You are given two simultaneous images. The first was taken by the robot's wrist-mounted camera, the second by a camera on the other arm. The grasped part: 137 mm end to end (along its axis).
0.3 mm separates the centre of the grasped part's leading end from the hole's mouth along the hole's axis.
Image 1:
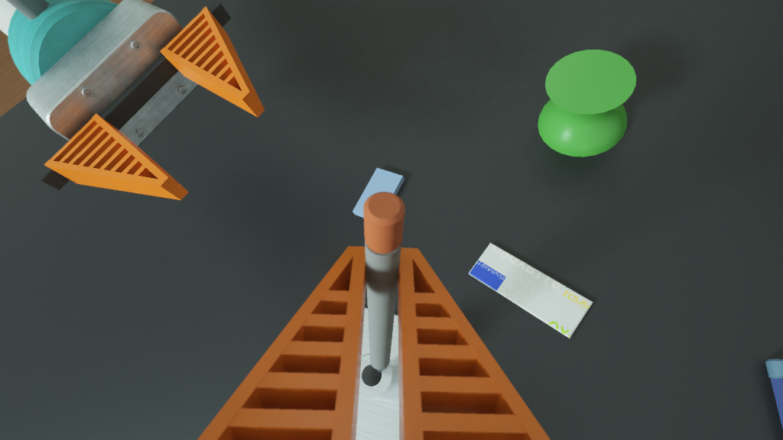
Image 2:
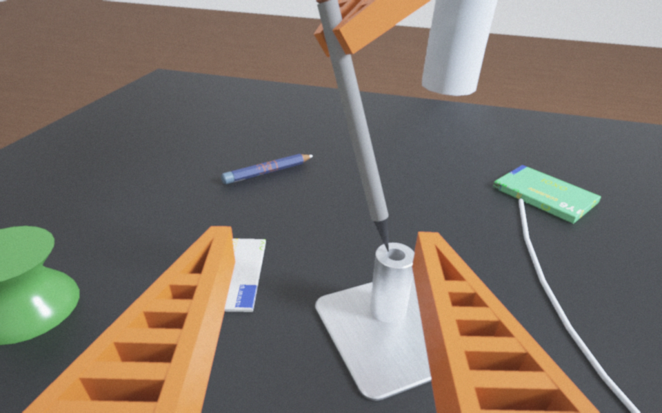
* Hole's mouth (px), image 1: [371, 375]
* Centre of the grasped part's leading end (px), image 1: [379, 371]
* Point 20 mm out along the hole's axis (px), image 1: [357, 370]
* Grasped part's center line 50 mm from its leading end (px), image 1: [380, 338]
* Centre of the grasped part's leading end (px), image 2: [388, 251]
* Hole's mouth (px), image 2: [395, 254]
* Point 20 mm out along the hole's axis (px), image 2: [400, 223]
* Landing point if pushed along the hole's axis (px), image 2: [388, 251]
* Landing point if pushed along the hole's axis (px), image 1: [379, 371]

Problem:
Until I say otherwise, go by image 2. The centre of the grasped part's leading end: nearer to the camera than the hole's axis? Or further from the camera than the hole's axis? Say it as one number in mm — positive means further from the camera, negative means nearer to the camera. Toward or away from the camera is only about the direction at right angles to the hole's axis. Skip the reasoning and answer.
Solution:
1.4

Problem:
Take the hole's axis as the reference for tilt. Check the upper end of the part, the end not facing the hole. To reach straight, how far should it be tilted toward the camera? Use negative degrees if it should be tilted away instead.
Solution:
5°

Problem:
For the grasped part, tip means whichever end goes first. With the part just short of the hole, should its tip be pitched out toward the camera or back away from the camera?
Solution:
Back away from the camera

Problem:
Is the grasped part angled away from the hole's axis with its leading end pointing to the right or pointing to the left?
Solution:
Right

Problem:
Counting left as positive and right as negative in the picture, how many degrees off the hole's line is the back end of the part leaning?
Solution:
18°
